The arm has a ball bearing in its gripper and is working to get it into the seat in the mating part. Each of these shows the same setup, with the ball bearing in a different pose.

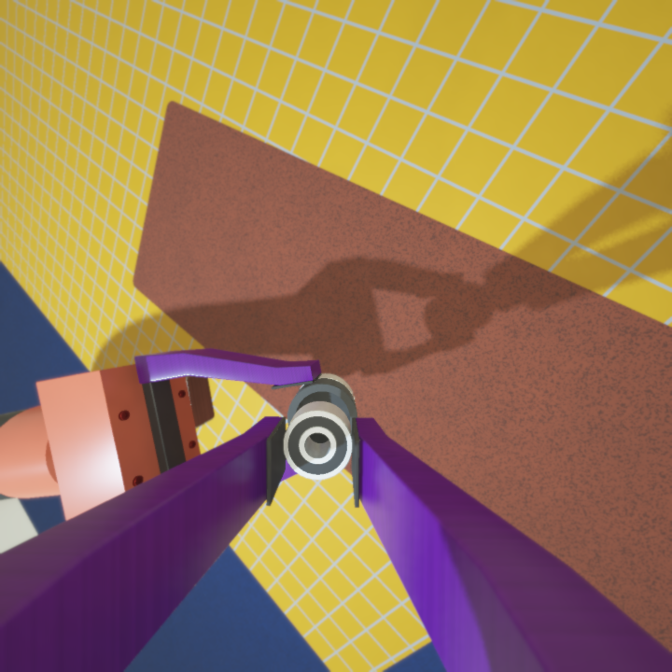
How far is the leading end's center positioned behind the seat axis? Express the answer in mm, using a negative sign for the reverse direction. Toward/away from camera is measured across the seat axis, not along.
-0.1
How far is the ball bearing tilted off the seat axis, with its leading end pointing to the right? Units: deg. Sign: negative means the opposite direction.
-0.1
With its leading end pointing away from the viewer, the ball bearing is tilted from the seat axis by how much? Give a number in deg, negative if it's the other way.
0.0
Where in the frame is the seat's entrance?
(322, 418)
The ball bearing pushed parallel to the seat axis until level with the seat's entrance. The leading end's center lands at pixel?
(322, 418)

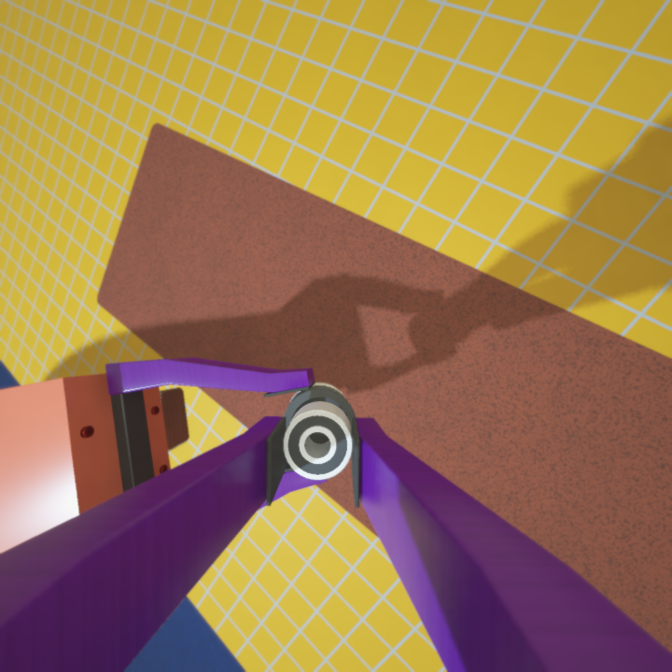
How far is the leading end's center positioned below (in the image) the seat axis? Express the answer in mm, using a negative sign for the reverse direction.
0.0
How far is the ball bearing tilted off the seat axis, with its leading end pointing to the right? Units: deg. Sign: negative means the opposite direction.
+5.9
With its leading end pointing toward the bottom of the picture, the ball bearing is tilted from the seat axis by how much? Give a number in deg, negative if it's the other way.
-4.8
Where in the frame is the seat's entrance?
(319, 426)
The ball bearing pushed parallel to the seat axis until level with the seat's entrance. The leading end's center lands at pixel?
(319, 426)

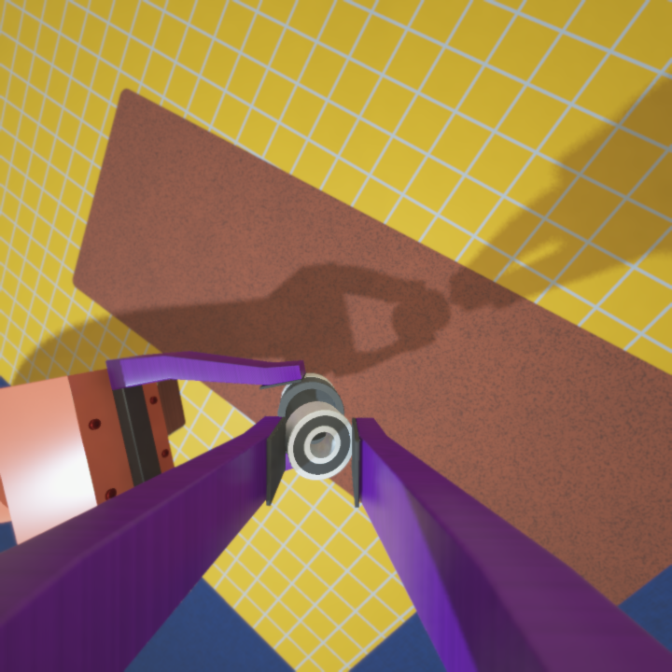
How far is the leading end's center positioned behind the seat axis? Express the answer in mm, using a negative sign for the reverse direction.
+0.1
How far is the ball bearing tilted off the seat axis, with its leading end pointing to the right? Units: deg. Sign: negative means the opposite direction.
-9.1
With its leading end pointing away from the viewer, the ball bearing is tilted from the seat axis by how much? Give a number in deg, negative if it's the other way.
-1.8
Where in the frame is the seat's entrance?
(311, 414)
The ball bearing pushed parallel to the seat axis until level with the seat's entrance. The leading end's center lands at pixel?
(312, 414)
